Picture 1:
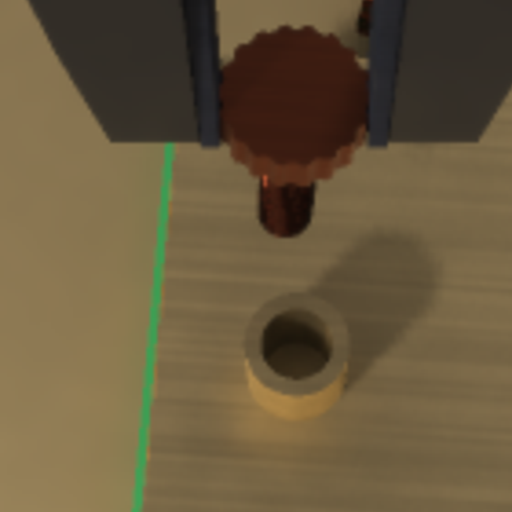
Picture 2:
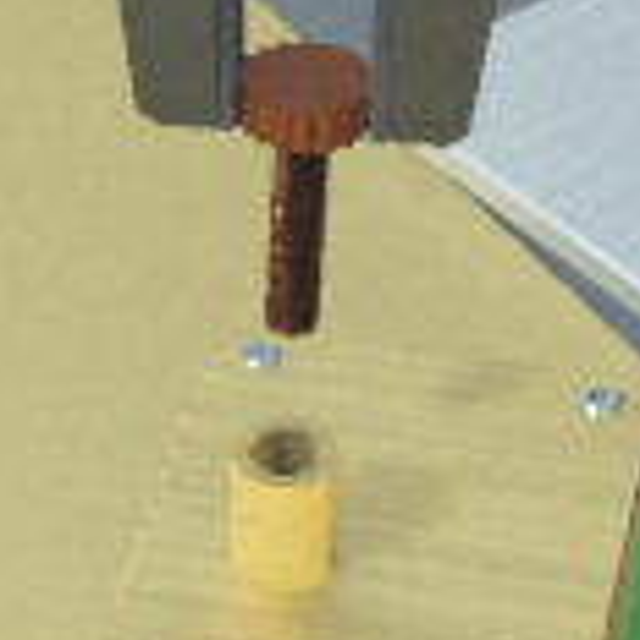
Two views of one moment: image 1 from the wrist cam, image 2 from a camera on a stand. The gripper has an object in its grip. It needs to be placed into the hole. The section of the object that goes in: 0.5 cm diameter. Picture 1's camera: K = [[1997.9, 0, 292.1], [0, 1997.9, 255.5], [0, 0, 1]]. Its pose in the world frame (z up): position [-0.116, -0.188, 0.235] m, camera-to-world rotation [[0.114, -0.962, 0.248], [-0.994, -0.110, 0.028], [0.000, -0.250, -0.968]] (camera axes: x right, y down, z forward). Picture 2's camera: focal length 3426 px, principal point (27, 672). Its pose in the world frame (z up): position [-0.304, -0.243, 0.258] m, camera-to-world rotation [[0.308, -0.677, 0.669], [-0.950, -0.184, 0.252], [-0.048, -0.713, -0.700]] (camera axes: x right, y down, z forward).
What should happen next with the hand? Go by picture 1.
Tilt the object's back end 5° toward the bottom of the picture, pivoting on its lower end. Move the object 1.1 mm to the right and 10.6 mm toward the bottom of the picture. Then slide it straight in.
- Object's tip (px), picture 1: (285, 213)
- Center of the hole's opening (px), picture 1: (296, 344)
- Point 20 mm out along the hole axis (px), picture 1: (297, 293)
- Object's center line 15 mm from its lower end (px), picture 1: (290, 148)
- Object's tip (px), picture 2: (291, 324)
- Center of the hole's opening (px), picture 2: (285, 452)
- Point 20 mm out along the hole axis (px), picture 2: (286, 275)
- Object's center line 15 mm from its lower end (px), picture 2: (300, 182)
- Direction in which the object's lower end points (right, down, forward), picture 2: [0.00, 0.77, 0.64]
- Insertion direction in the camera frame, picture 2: [0.05, 0.71, 0.70]
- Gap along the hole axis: 6.2 mm
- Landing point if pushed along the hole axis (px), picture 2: (291, 376)
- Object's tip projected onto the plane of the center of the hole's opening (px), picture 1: (285, 232)
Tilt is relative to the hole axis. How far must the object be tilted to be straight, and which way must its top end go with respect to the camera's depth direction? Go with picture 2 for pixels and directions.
5 degrees, top end toward the camera
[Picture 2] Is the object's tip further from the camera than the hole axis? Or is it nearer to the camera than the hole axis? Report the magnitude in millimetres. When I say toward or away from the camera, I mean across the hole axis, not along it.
10.6 mm further
